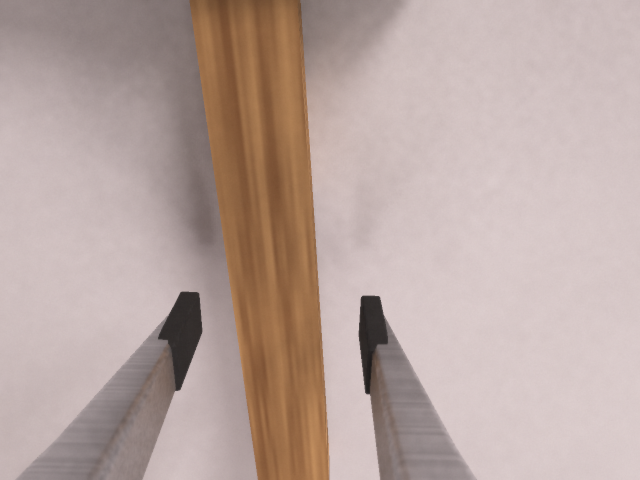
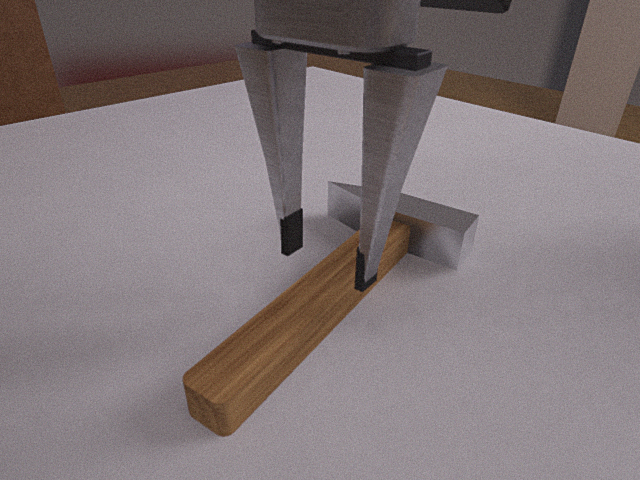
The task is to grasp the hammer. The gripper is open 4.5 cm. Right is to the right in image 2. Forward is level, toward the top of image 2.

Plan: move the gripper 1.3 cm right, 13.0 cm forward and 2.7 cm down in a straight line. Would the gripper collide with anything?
Yes
